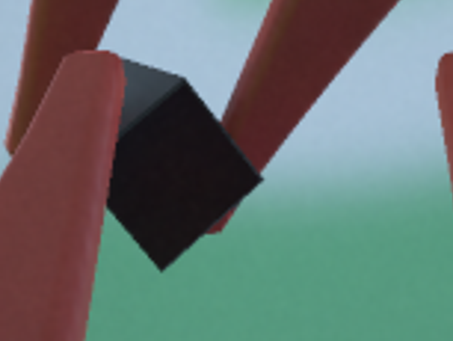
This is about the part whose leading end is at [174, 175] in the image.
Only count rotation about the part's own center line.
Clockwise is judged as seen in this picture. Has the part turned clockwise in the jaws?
Yes

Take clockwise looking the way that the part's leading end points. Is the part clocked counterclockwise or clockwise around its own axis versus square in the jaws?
Counterclockwise

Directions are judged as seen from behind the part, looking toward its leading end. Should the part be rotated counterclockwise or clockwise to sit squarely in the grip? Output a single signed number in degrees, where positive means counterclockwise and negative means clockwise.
-27
